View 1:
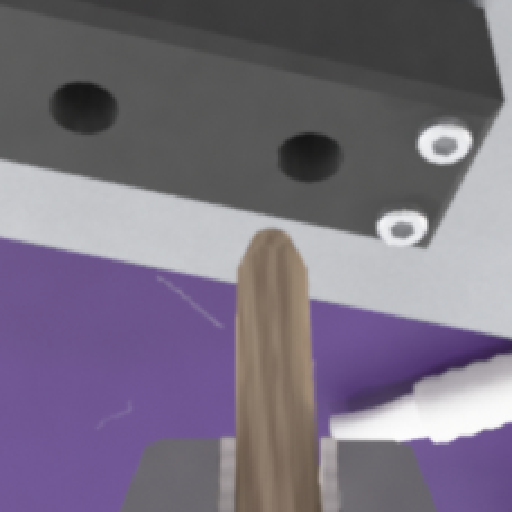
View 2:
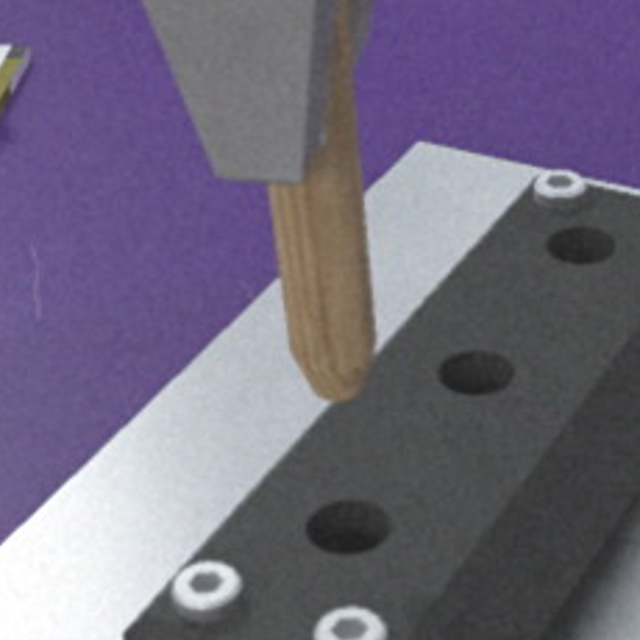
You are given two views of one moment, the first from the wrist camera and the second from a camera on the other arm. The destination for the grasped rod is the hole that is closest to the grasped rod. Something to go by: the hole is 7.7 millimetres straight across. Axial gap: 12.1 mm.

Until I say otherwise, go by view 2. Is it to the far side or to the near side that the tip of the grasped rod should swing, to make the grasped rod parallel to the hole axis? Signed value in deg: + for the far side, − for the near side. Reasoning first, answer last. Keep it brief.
Tip at (337, 386)
20 mm back along its center line: (315, 181)
If it were straight, that would be at (321, 178)
The difference has a component of 2.1 px to the near side
At about 6.26 px/mm, that's 2.1 / 6.26 = 0.3 mm
Its back end leans asin(0.3 / 20) = 1° that way, so its tip points to the far side
So: -1
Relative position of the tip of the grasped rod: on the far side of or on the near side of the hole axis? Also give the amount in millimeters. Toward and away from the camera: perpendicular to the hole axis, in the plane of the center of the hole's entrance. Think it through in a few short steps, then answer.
View 2: tip at (337, 386), hole at (349, 526)
View 1: tip at (271, 242), hole at (309, 158)
Let g be the gap along the axis, d the offset away from view 2's camera, and s the offset to the right in view 2
s ≈ 0.0 mm
In view 2 it looks 12.2 mm out along the axis: 0.77 g + 0.63 d = 12.2
In view 1 it looks -4.4 mm across the axis (right is positive): -0.97 d - 0.22 s = -4.4
Solving: g = 12.1 mm, d = 4.5 mm
So: 4.5 mm to the far side
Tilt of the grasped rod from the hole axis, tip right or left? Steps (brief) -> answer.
Tip at (337, 386)
20 mm back along its center line: (315, 181)
If it were straight, that would be at (321, 178)
The difference has a component of 6.8 px left
At about 12.64 px/mm, that's 6.8 / 12.64 = 0.5 mm
Its back end leans asin(0.5 / 20) = 1° that way, so its tip points right
So: Right
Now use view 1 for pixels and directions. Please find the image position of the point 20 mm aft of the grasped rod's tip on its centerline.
(275, 398)
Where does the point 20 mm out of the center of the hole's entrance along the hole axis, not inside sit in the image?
(313, 290)
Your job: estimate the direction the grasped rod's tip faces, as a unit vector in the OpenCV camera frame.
[-0.02, -0.64, 0.77]
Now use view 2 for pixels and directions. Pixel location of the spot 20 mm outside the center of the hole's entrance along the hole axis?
(334, 338)
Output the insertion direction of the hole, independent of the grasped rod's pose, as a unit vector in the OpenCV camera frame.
[0.02, 0.74, 0.67]
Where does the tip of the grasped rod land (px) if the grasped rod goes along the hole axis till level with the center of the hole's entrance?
(346, 495)
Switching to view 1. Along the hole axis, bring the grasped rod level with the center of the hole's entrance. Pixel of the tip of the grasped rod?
(271, 165)
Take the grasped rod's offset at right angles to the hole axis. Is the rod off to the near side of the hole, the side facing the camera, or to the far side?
far
